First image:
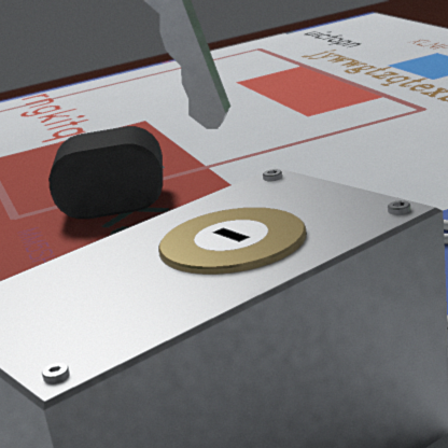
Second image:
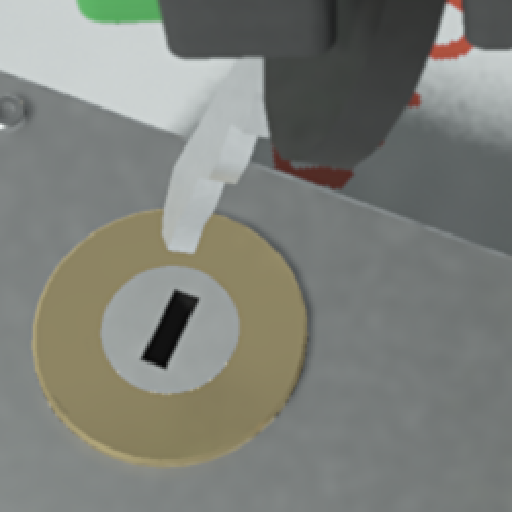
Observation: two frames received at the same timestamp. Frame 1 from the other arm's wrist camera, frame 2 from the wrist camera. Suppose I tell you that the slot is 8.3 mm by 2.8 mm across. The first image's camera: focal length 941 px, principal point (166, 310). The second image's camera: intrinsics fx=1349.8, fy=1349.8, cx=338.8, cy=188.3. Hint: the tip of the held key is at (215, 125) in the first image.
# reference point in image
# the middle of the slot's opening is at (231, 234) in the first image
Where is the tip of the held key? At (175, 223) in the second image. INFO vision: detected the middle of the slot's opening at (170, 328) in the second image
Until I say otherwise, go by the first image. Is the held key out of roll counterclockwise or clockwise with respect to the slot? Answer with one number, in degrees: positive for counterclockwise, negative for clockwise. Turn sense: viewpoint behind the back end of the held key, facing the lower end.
21
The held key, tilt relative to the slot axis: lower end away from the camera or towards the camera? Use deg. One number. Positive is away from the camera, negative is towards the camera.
13
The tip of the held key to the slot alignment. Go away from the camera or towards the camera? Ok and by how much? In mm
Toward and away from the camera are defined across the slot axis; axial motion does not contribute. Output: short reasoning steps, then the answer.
The first image: lower end at (215, 125), slot at (231, 234)
The second image: lower end at (175, 223), slot at (170, 328)
Let g be the gap along the axis, d the offset away from the first image's camera, and s the offset to the right in the first image
s ≈ 0.1 mm
In the first image it looks 19.0 mm out along the axis: 0.92 g + 0.38 d = 19.0
In the second image it looks 2.0 mm across the axis (right is positive): -0.94 d - 0.35 s = 2.0
Solving: g = 21.5 mm, d = -2.2 mm
=> Away, 2.2 mm
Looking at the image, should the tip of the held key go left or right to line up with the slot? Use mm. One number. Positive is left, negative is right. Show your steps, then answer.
Lower end at (215, 125), slot at (231, 234)
Gap along the axis ≈ 21.5 mm
Pushed straight in, it lands at (232, 239)
Its miss has a component of 0.3 px right
Scale that way ≈ 5.47 px/mm
Offset = 0.3 / 5.47 = 0.1 mm
=> 0.1
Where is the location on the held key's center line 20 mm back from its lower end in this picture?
(173, 21)
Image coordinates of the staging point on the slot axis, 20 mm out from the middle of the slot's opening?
(215, 130)
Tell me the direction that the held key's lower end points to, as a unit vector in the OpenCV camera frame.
[0.36, 0.71, 0.60]
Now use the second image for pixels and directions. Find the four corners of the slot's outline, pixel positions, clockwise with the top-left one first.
(174, 288), (200, 298), (166, 370), (139, 360)
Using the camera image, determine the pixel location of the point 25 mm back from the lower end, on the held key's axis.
(258, 92)
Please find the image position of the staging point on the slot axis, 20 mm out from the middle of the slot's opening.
(155, 243)
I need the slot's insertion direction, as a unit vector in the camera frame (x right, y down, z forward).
[-0.05, 0.46, 0.89]
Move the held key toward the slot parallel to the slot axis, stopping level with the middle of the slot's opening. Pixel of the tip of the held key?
(188, 317)
